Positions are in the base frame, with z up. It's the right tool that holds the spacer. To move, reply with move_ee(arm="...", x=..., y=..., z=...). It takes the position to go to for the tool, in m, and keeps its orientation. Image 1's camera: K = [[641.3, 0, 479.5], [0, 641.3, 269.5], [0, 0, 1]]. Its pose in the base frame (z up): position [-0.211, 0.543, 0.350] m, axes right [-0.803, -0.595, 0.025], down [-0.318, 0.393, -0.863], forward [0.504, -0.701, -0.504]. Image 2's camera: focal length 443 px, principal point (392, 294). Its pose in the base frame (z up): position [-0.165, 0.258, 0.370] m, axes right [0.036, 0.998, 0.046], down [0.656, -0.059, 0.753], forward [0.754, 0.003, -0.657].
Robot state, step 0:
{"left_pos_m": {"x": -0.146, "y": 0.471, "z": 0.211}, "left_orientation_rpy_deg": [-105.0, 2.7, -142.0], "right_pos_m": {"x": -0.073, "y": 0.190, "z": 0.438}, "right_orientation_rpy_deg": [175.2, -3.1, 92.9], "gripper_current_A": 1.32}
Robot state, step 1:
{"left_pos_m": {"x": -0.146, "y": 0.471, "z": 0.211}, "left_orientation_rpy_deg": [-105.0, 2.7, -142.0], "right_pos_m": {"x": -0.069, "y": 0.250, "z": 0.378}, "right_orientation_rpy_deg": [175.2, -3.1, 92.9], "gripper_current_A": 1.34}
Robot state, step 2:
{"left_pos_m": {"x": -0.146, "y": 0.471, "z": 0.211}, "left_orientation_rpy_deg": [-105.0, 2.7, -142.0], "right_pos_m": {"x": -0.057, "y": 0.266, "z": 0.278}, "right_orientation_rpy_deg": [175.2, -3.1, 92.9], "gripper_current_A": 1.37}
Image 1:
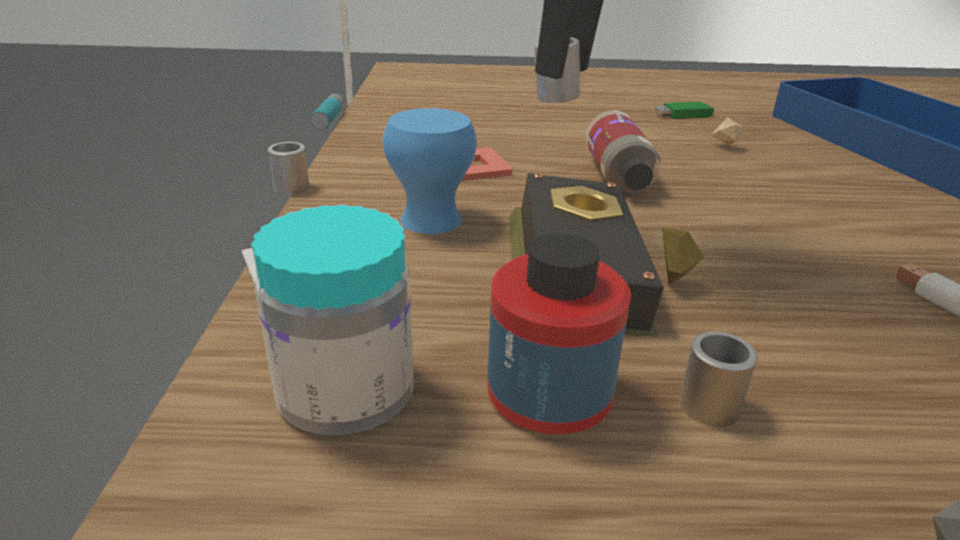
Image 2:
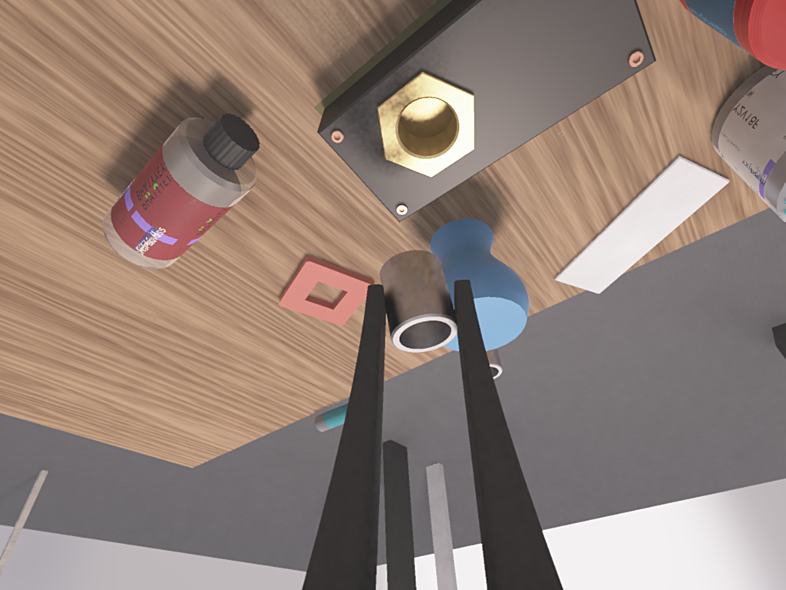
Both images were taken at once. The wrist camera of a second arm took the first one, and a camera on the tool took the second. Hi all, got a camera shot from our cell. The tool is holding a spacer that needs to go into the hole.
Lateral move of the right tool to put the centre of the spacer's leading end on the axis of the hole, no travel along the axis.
move_ee(arm="right", x=-0.087, y=0.273, z=0.276)
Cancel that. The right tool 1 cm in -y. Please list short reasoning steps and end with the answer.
Now at {"x": -0.057, "y": 0.266, "z": 0.278}
Move by {"x": 0.000, "y": -0.010, "z": 0.000}
x: -0.057 + 0.000 = -0.057
y: 0.266 - 0.010 = 0.256
z: 0.278 + 0.000 = 0.278
Final answer: move_ee(arm="right", x=-0.057, y=0.256, z=0.278)
